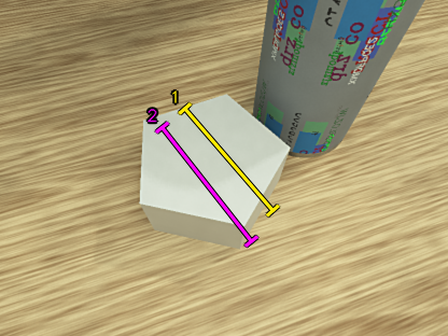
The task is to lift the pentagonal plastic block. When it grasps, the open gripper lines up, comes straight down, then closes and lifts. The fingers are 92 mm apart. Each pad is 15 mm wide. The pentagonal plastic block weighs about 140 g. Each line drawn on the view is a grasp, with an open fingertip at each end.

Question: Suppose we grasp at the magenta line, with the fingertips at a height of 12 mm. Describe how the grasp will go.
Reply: It's held firmly, and lifts cleanly.
